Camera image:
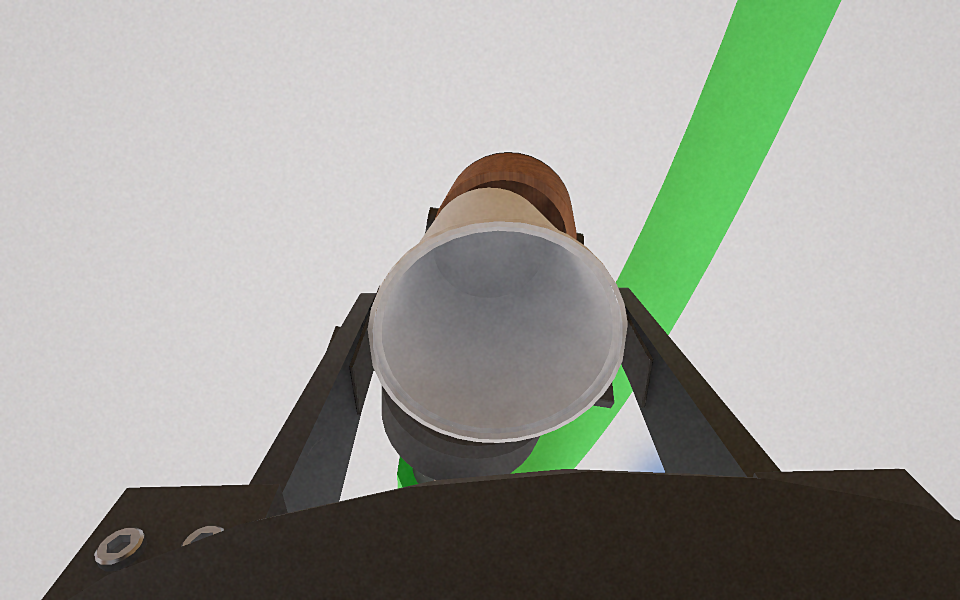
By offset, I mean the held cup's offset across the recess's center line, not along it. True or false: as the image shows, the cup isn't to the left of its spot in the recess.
False
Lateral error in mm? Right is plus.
-4.1 mm
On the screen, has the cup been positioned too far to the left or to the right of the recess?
It has been positioned too far to the left.
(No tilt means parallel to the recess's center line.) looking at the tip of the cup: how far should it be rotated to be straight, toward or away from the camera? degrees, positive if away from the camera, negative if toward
-2°
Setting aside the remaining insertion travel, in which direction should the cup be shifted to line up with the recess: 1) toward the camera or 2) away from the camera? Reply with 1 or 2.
1
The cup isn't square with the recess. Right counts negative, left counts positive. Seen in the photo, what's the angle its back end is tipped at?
-7°
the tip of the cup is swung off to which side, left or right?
left
